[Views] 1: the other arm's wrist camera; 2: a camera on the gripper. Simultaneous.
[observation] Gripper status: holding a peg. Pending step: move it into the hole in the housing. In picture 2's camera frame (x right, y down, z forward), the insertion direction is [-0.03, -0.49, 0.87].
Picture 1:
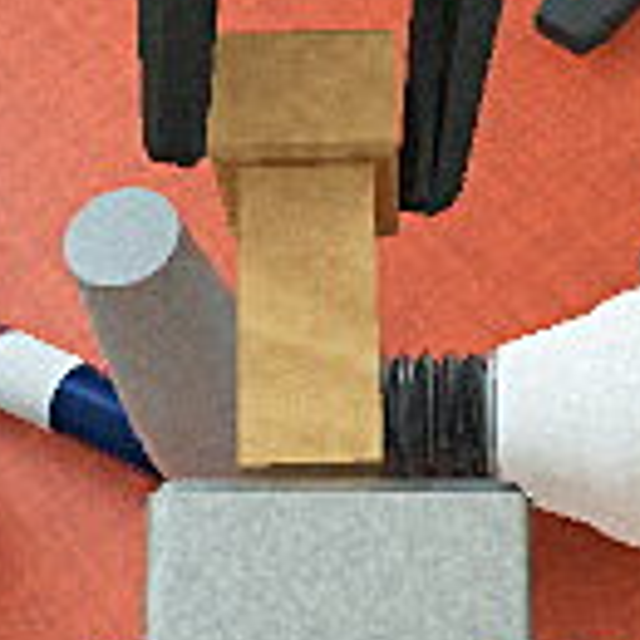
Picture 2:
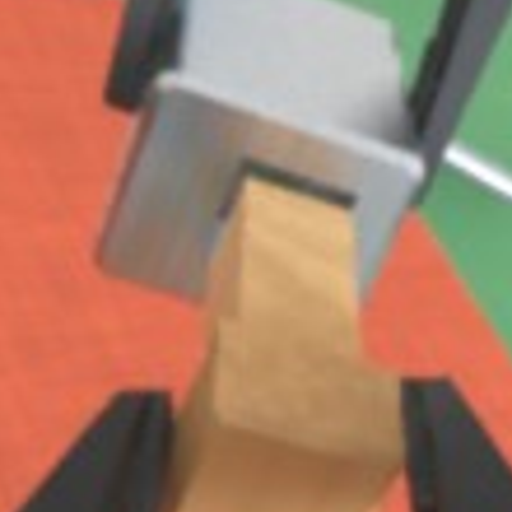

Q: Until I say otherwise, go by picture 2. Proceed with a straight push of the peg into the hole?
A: No. Tilt the peg's rear end 5° nearer to the camera, pivoting on its tip. Then slide it straight in.
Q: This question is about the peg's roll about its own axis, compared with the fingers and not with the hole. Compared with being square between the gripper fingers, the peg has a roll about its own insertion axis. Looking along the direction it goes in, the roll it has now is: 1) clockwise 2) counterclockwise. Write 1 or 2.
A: 1
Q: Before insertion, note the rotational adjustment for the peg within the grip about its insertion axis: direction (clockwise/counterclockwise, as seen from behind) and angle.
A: Counterclockwise, 24°
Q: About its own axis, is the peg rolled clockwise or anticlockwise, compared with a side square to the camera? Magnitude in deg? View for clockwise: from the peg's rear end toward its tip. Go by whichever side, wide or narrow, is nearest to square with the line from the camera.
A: Clockwise, 20°
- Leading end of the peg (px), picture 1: (314, 484)
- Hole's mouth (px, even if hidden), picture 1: (315, 511)
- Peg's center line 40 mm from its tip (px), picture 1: (308, 119)
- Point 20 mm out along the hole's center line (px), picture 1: (317, 314)
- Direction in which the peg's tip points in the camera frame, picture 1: [0.03, 0.97, -0.25]
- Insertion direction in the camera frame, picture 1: [0.00, 0.99, -0.17]
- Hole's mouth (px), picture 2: (278, 227)
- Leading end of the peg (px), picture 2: (279, 238)
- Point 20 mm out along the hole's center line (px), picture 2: (277, 314)
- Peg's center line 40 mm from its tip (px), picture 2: (276, 473)
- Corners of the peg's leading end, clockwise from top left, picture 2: (246, 177), (351, 212), (310, 296), (209, 264)
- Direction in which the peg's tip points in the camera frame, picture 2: [-0.02, -0.56, 0.83]
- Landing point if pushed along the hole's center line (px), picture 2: (279, 228)
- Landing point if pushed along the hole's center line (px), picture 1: (314, 511)
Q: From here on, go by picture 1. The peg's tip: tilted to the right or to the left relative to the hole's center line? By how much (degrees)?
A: Right, 1°
